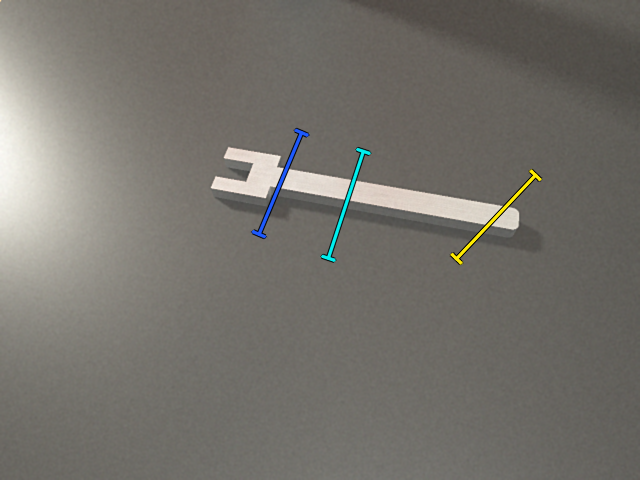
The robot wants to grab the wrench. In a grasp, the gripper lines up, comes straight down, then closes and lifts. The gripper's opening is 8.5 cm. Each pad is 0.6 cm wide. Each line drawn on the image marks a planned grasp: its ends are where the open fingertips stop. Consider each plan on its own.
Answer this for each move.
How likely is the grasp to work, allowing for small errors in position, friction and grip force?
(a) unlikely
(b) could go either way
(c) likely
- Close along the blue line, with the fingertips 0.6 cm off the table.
c
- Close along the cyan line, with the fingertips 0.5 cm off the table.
c
